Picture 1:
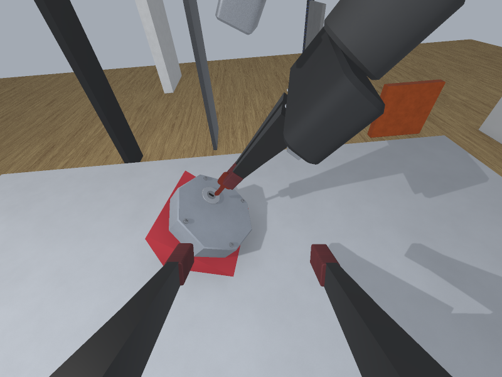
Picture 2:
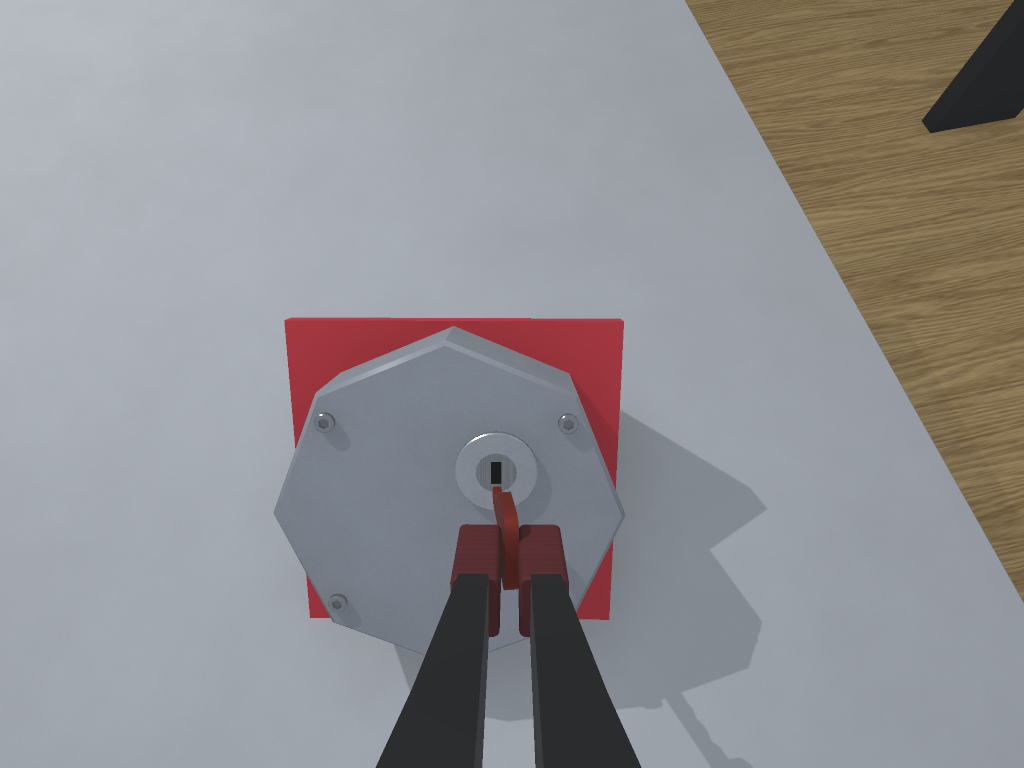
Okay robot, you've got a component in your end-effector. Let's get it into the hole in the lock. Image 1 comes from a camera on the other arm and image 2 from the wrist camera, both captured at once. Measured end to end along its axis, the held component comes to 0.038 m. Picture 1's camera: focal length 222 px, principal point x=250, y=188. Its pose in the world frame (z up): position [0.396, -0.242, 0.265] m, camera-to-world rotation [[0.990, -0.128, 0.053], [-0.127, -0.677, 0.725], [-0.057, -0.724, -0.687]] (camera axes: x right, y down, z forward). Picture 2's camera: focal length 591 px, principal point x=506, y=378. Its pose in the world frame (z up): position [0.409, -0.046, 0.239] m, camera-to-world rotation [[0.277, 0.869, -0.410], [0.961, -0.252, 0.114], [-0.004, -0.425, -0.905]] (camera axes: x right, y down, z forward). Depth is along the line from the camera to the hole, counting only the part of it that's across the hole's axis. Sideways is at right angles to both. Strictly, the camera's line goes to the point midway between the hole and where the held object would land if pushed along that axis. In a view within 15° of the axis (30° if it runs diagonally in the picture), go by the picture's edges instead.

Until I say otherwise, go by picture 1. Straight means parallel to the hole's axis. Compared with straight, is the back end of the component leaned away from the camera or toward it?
Away from the camera
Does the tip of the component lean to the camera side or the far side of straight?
It leans to the camera side, by 7°.
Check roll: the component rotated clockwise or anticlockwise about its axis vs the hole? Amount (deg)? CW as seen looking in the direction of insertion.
0°
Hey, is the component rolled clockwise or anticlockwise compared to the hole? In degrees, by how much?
0°
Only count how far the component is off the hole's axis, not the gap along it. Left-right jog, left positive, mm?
3.8 mm
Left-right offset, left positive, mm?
-3.8 mm
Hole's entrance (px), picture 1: x=211, y=194
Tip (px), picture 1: x=215, y=194
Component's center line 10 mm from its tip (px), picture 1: x=219, y=190
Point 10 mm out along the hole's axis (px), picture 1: x=215, y=190
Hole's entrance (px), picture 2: x=496, y=472
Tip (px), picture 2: x=496, y=490
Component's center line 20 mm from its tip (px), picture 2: x=503, y=522
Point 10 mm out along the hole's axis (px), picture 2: x=495, y=486
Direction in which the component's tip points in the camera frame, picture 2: [-0.11, -0.23, 0.97]
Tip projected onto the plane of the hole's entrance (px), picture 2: x=496, y=485
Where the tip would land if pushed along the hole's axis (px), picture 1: x=214, y=196
